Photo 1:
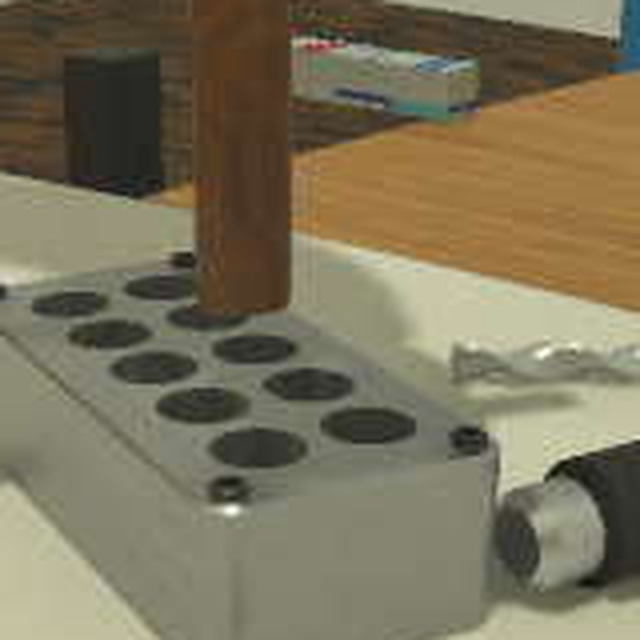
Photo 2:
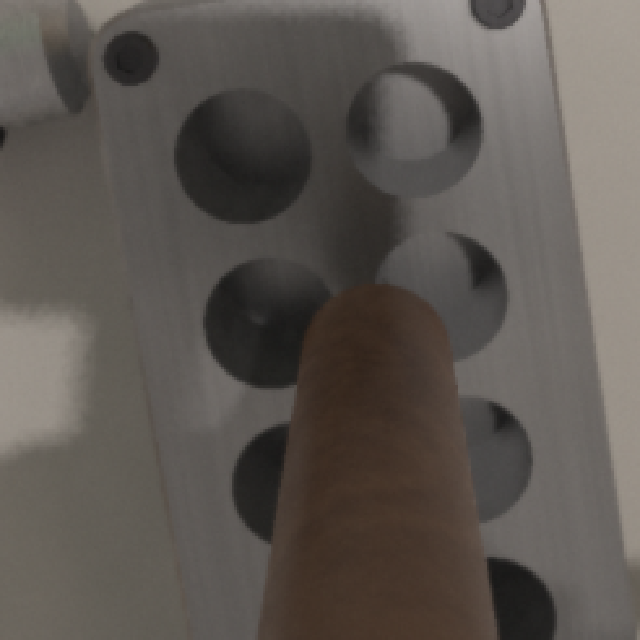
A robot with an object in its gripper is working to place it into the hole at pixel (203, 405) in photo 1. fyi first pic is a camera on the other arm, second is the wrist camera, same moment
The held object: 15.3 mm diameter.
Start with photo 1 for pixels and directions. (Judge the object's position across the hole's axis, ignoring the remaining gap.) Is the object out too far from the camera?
Yes

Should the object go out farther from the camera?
No

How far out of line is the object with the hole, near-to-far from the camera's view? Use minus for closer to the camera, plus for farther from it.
+2.8 mm

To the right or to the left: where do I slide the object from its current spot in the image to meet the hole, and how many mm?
To the left, 6.8 mm
